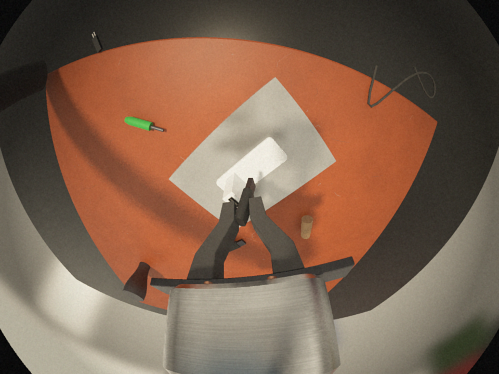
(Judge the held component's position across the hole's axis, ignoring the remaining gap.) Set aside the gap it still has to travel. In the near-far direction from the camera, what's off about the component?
It's too near the camera.
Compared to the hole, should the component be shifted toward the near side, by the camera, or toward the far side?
Toward the far side, 26 mm.
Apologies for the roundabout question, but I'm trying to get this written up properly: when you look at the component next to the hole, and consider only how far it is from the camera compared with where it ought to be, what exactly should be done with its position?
Move it farther from the camera
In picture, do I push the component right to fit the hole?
No
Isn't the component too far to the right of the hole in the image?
Yes
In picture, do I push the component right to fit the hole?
No
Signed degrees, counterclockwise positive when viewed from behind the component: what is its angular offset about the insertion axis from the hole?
-31
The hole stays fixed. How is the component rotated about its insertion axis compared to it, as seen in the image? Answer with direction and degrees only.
clockwise 31 degrees
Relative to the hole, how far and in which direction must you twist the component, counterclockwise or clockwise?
Twist it 31° counterclockwise.
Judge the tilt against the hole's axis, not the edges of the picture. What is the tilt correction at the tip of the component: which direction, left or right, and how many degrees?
Left, 12°
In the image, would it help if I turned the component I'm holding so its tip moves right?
No
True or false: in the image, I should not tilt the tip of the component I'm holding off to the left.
False
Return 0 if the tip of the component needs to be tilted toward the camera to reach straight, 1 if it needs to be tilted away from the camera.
1
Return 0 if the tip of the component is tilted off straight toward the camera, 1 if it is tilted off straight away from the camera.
0
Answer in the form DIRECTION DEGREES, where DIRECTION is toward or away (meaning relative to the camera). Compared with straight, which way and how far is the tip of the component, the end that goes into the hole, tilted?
toward 21
